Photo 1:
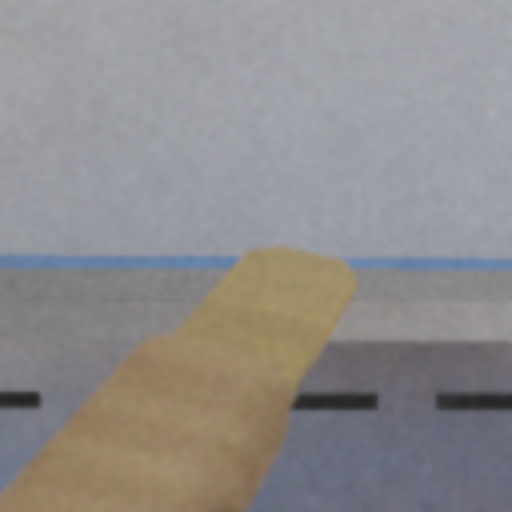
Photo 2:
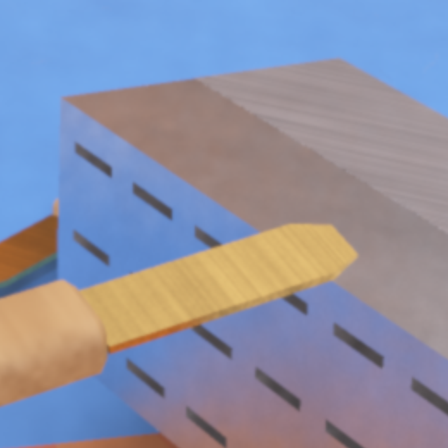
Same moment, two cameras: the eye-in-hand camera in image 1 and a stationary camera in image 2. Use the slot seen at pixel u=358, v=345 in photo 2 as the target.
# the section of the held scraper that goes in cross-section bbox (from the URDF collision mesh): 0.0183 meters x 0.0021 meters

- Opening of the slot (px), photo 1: (322, 401)
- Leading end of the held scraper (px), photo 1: (312, 255)
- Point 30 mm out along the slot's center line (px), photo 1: (295, 448)
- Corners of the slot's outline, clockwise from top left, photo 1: (267, 392), (377, 393), (377, 410), (268, 409)
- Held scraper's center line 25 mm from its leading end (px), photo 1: (277, 304)
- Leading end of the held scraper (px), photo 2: (344, 241)
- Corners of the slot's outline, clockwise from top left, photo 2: (333, 322), (383, 356), (382, 369), (332, 334)
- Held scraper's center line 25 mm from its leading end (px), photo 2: (240, 274)
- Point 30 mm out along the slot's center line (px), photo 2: (242, 372)
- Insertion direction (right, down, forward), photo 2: [0.79, -0.22, 0.57]
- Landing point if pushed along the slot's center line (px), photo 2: (368, 236)
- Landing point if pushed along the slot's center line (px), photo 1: (317, 250)
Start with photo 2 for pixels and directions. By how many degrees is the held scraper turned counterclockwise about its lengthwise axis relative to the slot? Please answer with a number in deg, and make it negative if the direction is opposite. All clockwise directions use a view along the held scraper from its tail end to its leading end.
-12
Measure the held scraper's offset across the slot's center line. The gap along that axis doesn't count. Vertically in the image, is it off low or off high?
High
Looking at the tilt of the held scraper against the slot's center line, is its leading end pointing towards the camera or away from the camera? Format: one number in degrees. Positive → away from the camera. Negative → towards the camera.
-8
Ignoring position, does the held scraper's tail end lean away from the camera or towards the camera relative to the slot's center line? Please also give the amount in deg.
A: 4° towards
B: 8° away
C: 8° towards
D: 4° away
B
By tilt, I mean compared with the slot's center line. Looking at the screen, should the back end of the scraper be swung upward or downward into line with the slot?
upward
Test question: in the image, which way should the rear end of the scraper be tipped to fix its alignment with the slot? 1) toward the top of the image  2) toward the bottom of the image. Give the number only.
1
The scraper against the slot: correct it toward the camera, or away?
away
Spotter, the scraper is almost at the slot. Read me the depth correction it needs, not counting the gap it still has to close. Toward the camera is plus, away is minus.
-13.0 mm
